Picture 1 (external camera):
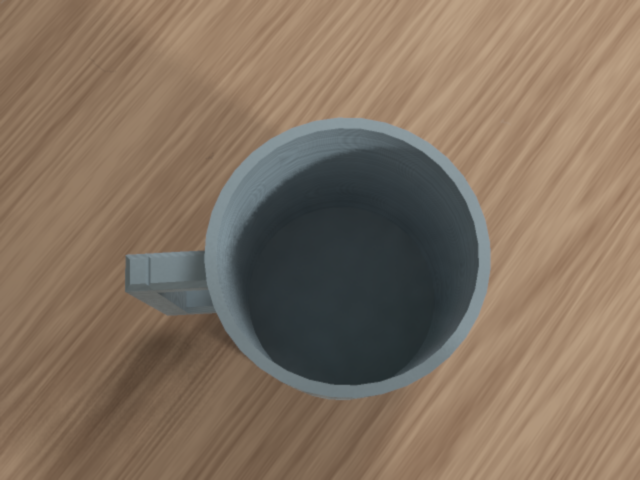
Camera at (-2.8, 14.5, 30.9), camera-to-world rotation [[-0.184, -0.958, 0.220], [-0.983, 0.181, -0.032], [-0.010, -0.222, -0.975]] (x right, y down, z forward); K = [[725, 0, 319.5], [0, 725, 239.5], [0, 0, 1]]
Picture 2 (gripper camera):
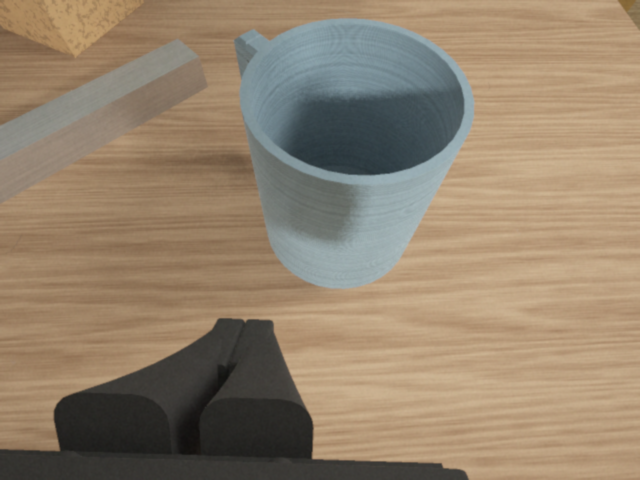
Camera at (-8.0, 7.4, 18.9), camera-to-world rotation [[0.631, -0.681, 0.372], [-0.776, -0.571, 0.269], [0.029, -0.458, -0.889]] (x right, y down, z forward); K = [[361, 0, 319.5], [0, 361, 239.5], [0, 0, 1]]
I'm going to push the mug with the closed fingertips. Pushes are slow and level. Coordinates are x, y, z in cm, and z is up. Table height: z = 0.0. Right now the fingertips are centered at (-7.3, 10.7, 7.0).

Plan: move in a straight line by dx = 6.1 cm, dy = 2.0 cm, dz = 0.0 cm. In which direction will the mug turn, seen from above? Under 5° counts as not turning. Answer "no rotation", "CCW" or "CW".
no rotation

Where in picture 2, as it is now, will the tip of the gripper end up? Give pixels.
(316, 184)

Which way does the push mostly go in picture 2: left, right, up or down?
up
